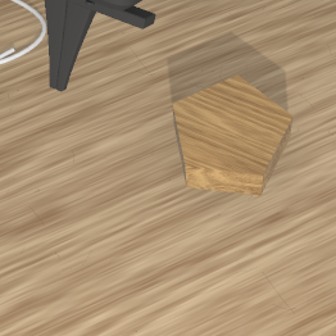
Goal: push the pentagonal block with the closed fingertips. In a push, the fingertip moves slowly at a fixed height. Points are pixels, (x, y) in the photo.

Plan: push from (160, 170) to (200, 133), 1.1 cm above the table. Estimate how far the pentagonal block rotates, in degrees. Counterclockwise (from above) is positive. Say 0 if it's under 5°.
-26
